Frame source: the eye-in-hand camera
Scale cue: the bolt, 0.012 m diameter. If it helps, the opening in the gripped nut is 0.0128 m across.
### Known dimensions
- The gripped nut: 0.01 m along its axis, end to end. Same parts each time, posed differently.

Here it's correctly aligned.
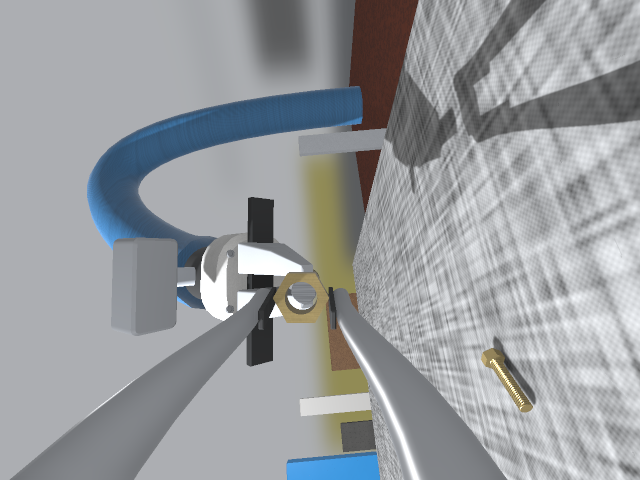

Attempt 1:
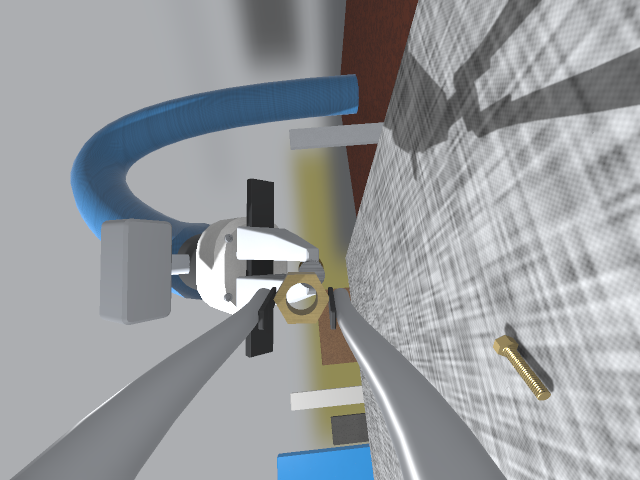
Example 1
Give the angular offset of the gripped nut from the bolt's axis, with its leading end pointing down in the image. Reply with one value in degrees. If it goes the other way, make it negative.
-1

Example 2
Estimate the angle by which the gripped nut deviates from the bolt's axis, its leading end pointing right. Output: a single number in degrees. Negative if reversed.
-3
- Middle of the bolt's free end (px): (311, 275)
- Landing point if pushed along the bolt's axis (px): (301, 294)

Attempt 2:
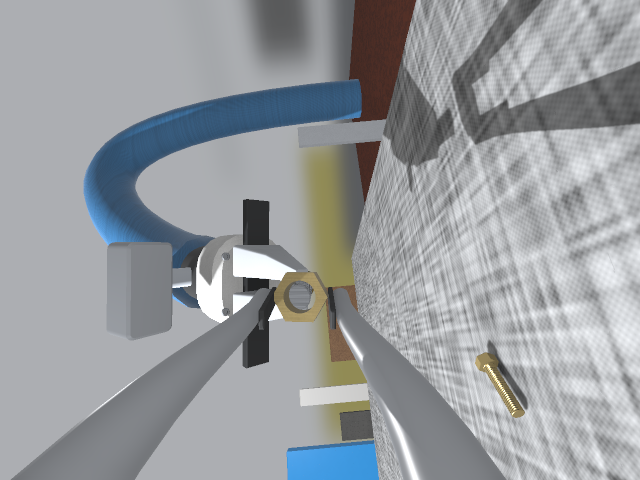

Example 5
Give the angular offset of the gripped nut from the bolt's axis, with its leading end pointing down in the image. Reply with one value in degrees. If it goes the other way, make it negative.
4

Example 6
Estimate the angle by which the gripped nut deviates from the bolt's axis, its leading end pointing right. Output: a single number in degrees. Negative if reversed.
7
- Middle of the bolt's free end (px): (297, 297)
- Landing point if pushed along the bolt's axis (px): (304, 290)

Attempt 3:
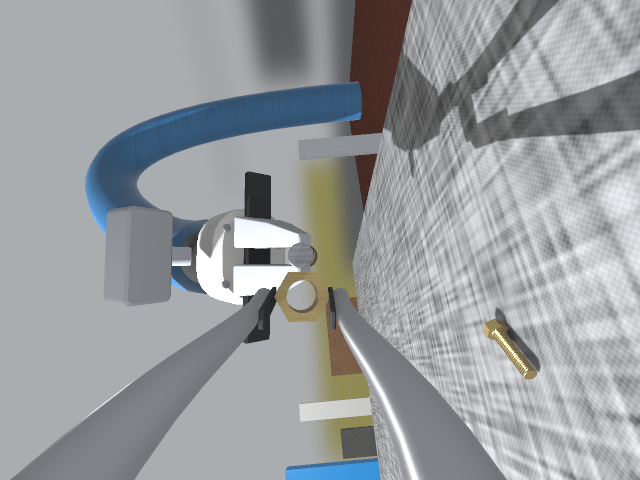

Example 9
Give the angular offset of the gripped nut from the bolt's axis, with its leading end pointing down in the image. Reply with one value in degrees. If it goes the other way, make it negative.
2

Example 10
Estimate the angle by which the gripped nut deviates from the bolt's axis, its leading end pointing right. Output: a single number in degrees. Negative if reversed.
-8
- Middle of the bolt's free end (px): (300, 255)
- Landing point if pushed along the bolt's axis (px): (301, 293)
